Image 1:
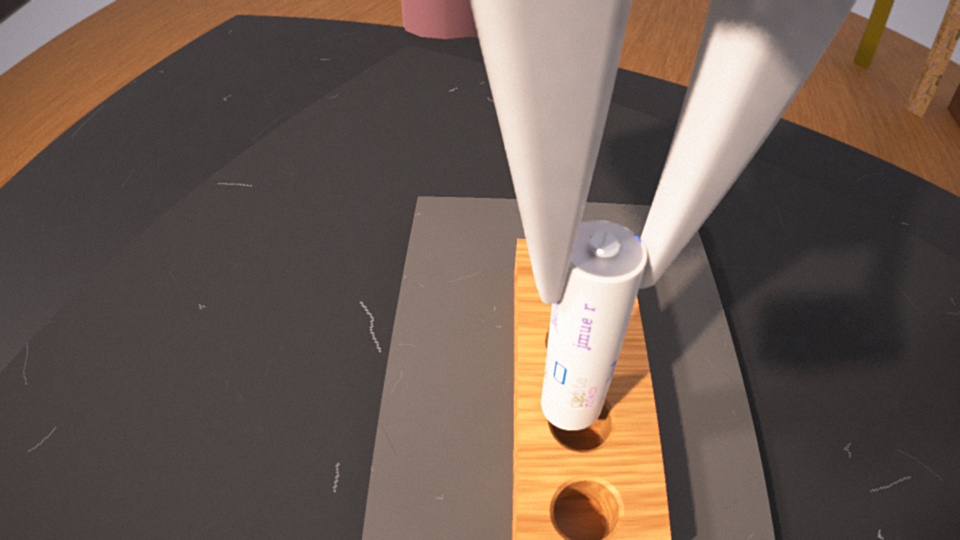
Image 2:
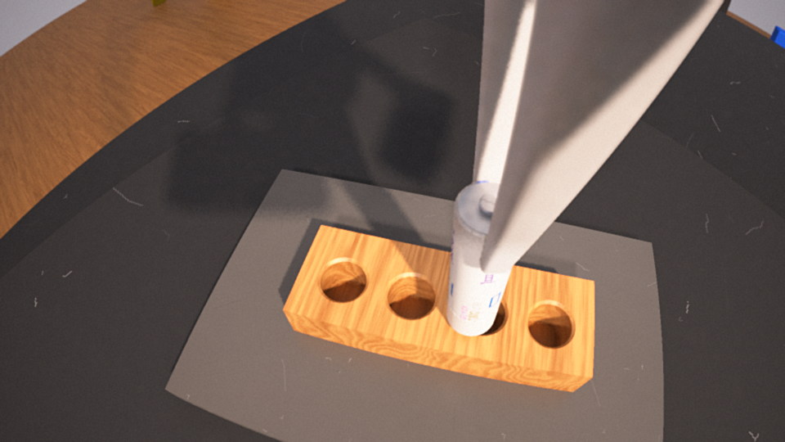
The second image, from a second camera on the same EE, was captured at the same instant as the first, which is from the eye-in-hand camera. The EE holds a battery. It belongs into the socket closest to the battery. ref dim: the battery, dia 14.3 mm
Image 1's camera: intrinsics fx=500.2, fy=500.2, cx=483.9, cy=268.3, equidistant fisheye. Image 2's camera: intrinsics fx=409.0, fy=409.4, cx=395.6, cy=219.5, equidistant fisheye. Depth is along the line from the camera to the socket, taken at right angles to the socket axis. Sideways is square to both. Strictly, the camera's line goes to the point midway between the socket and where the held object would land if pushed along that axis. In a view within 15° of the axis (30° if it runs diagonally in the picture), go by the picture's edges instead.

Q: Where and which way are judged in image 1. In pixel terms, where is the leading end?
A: (571, 403)

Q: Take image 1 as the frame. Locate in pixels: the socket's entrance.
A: (582, 420)

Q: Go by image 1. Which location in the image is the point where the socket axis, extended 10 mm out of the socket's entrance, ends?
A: (590, 402)

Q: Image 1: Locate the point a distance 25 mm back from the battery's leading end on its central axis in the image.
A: (585, 341)

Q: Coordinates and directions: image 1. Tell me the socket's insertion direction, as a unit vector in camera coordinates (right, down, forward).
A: [-0.01, 0.65, 0.76]

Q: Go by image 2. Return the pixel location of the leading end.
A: (470, 313)

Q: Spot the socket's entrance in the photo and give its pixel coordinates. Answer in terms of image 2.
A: (482, 310)

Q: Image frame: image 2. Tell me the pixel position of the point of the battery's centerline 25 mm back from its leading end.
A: (479, 271)

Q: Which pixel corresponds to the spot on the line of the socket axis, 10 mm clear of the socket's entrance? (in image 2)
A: (488, 295)

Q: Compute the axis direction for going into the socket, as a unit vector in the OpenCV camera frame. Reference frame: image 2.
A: [0.00, 0.62, 0.78]

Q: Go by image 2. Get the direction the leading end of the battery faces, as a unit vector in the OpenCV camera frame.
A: [0.07, 0.60, 0.80]

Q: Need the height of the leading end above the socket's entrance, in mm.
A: 1.9

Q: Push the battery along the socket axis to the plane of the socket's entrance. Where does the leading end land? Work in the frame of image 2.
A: (469, 316)

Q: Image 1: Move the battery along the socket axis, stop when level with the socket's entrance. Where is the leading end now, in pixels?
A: (570, 407)

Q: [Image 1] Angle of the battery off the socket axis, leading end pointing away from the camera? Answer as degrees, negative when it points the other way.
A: -2

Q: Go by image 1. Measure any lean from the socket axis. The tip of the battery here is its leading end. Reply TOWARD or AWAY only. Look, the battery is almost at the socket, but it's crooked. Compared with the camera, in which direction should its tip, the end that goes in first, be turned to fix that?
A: AWAY

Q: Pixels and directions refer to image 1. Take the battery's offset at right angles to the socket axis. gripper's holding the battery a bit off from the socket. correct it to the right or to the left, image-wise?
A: to the right

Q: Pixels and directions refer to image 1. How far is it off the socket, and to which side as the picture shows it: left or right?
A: 3.9 mm to the left

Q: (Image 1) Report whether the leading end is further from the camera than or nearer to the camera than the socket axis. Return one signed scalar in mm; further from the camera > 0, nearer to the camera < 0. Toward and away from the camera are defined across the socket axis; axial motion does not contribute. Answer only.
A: 2.1

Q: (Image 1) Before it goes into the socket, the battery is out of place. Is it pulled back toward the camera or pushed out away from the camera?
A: Pushed out

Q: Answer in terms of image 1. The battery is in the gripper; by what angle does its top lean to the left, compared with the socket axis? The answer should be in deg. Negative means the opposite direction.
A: 4

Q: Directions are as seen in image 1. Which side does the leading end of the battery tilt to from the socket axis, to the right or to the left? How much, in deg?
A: 4° right
